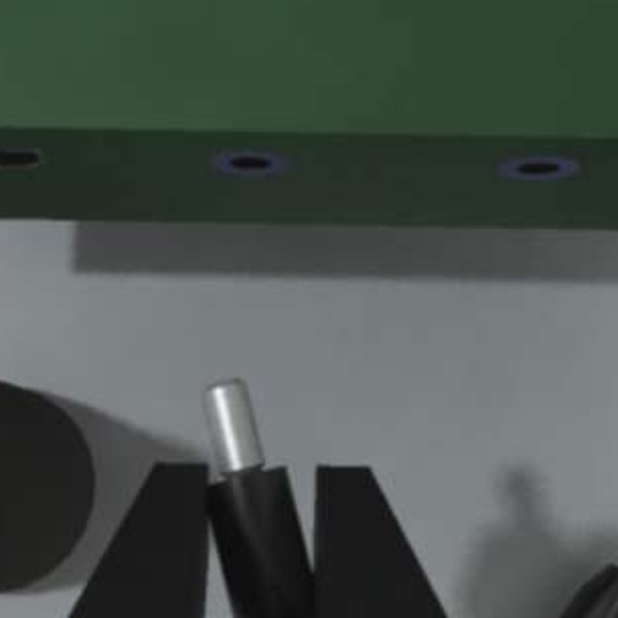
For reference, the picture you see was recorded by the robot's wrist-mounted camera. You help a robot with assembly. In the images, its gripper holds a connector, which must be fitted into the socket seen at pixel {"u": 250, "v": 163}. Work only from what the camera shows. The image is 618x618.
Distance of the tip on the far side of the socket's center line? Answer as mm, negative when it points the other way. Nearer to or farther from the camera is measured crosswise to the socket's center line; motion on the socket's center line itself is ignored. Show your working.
Tip at (221, 382), socket at (250, 163)
Gap along the axis ≈ 33.7 mm
Pushed straight in, it lands at (229, 109)
Its miss has a component of 52.7 px towards the camera
Scale that way ≈ 2.33 px/mm
Offset = 52.7 / 2.33 = 22.6 mm
=> -22.6

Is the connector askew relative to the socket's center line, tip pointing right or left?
Left

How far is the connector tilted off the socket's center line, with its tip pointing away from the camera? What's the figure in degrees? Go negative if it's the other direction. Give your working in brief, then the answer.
If it were straight, the connector would be seen about 83° from end-on
It's seen about 85° from end-on
Its rear end leans 85 - 83 = 2° away from the camera, so its tip points towards the camera
=> -2
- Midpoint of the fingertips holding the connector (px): (261, 509)
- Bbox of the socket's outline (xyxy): [228, 157, 271, 169]
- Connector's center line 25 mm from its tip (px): (273, 599)
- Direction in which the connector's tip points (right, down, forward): [-0.24, -0.94, 0.23]
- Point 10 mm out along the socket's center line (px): (248, 232)
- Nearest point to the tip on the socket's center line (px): (244, 404)
